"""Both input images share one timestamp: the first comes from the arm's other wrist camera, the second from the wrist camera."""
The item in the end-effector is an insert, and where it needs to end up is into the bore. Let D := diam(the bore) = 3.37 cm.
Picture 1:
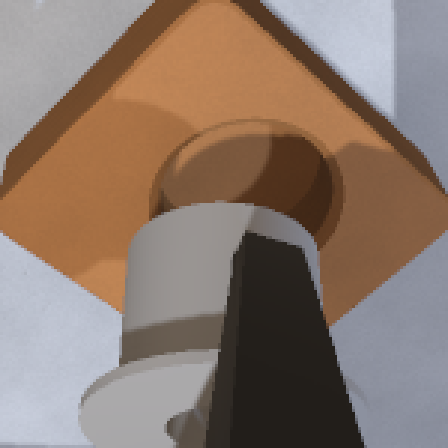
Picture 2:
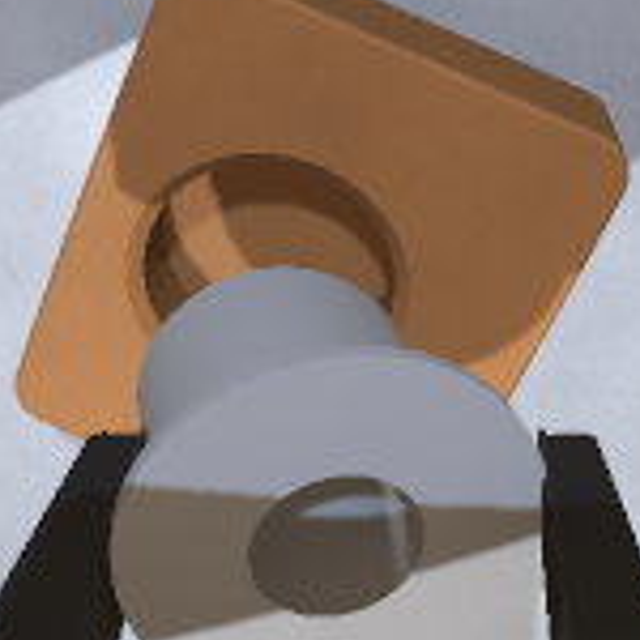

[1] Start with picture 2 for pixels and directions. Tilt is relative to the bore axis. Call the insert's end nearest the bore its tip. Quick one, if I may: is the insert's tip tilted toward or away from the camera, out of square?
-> Away
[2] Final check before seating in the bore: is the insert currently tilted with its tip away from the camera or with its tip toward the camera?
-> It is tilted with its tip 5° away from the camera.
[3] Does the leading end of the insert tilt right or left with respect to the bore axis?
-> left
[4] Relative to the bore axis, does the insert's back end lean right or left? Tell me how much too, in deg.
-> right, 17°
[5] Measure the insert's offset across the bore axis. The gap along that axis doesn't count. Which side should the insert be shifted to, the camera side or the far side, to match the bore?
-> The camera side, 5.0 mm.
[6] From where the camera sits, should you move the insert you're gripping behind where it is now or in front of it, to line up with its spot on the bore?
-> In front
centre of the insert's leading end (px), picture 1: (223, 261)
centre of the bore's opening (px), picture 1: (248, 205)
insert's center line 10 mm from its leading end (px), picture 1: (223, 309)
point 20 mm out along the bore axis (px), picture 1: (262, 270)
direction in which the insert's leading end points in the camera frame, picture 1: [-0.04, -0.70, 0.71]
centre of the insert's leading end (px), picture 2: (273, 390)
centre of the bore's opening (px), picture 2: (265, 287)
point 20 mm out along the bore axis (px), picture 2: (244, 365)
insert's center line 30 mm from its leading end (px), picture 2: (332, 537)
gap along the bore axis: 16.0 mm
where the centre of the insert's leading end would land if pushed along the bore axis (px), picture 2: (288, 326)
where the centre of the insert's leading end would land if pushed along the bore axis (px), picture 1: (214, 209)
